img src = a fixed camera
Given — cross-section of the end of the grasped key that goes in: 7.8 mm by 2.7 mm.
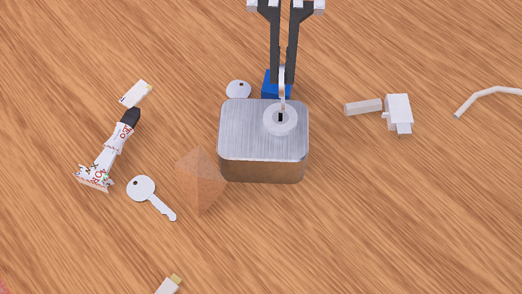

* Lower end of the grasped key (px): (283, 108)
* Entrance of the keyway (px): (280, 117)
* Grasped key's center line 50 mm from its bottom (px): (281, 75)
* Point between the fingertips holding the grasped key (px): (281, 82)
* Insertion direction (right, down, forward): [0.00, 0.47, 0.89]
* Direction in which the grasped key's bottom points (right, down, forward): [0.06, 0.38, 0.92]
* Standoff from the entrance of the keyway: 14.3 mm
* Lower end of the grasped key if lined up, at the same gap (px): (281, 107)
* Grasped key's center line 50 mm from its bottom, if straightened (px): (285, 70)
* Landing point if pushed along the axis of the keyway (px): (282, 117)

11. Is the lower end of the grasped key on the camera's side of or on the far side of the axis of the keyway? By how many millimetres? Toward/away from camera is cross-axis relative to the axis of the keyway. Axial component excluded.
Camera's side, 0.6 mm

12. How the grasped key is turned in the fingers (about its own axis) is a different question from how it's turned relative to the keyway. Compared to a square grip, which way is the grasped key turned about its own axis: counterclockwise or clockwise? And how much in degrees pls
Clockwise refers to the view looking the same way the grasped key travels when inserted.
Hard to tell from this view: somewhere between 11° clockwise and 18° counterclockwise. I'd look again from closer, or from another side.

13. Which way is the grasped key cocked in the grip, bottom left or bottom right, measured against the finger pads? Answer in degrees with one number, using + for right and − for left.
+4

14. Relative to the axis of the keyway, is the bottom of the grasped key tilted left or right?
Right

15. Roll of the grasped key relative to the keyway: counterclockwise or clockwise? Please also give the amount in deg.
Can't tell exactly from this view: probably between 20° clockwise and 9° counterclockwise. I'd look again from closer, or from another side.

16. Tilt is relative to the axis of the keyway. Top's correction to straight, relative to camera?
6° away from the camera.
